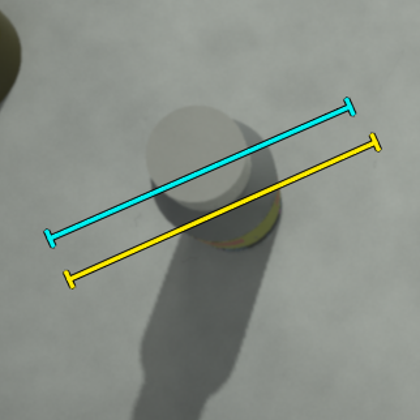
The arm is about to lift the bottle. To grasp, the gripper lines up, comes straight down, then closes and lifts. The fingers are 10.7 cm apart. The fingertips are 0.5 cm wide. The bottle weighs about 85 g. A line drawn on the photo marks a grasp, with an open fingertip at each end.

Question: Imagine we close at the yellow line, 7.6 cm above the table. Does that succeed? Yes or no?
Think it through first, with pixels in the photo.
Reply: Open fingertips: (69, 279) and (375, 142)
Way in: clear.
The fingers overlap it by 2.4 cm from their tips.
They meet a corner or a slope.
That's too steep for friction to hold.
Answer: No
